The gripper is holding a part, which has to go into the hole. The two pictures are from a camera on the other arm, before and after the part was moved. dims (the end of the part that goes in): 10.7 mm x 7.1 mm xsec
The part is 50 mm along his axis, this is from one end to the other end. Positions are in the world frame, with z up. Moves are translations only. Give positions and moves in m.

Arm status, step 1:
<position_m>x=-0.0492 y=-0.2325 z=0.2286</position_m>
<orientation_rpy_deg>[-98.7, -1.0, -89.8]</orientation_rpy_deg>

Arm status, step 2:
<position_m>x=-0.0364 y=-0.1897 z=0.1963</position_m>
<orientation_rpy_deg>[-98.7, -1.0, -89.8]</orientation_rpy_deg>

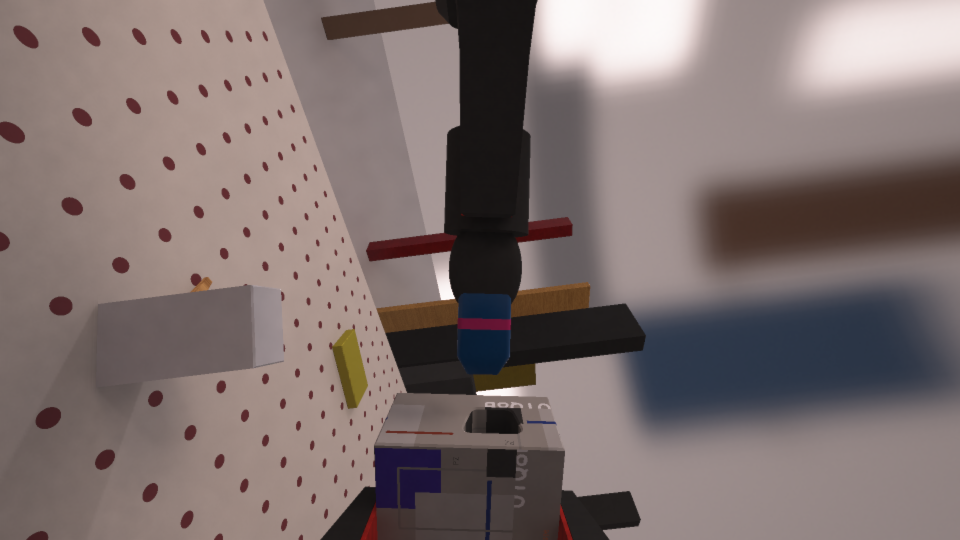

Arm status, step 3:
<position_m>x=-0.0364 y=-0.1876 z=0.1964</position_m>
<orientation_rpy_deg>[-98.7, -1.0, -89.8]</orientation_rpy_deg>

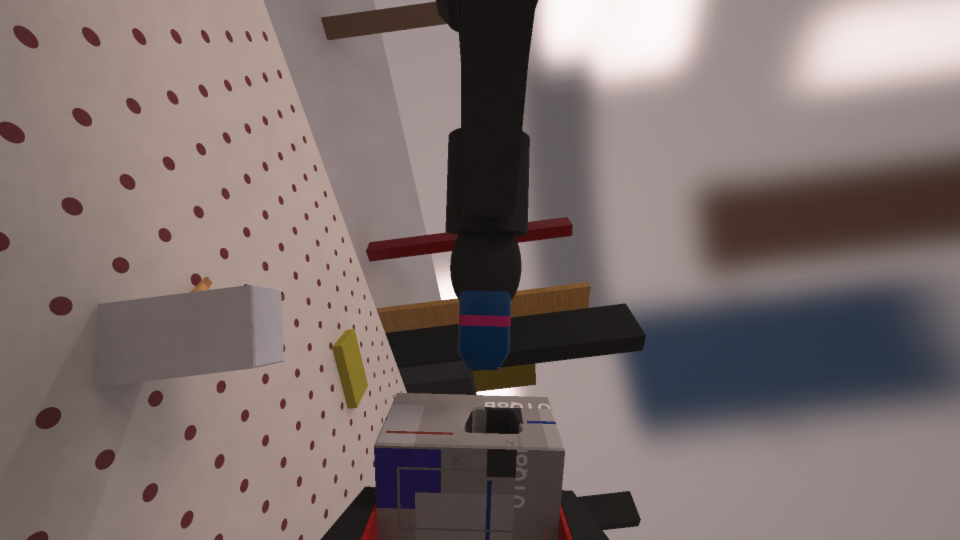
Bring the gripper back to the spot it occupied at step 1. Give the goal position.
x=-0.0492 y=-0.2325 z=0.2286
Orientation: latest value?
[-98.7, -1.0, -89.8]
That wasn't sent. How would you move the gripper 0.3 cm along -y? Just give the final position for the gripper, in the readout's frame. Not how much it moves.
x=-0.0364 y=-0.1906 z=0.1964
